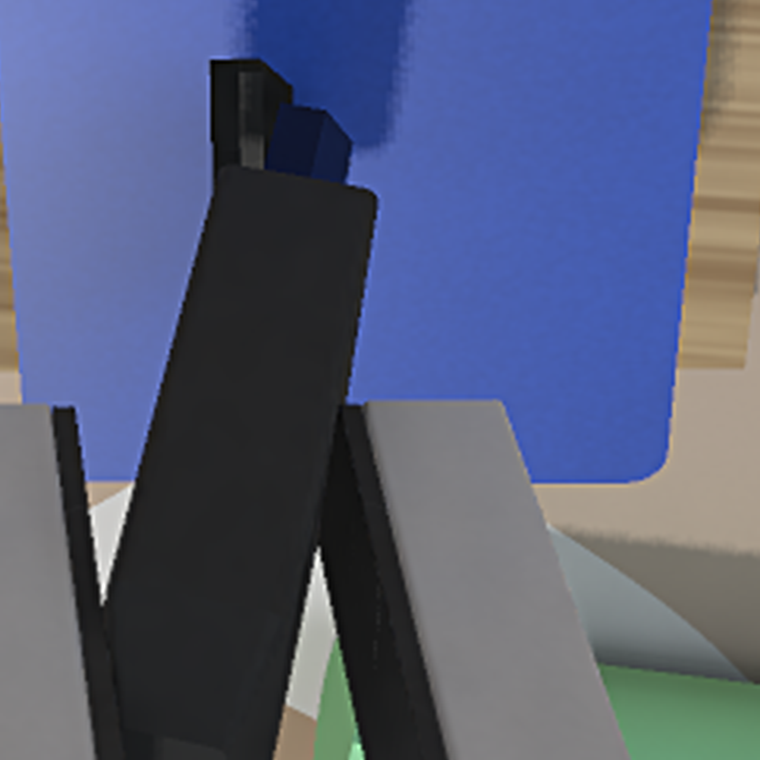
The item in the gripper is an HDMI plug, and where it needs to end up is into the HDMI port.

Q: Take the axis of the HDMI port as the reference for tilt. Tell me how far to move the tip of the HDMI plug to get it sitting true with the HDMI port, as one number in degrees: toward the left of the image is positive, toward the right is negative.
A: 10°
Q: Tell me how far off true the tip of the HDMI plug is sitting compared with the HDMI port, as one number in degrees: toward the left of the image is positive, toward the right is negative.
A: -10°
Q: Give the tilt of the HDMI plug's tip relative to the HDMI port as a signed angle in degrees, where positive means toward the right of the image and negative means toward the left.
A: +10°
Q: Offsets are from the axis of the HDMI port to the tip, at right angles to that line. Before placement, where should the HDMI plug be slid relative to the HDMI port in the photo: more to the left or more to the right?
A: It should be slid more to the left.
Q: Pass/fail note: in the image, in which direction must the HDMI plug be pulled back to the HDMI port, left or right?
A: Left
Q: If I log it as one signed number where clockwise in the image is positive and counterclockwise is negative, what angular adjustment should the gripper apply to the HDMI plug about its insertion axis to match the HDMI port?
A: -6°
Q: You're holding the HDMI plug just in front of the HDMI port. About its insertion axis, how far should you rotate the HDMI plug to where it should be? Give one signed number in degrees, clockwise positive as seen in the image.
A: -6°
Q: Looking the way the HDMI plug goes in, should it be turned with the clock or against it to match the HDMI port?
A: Against it
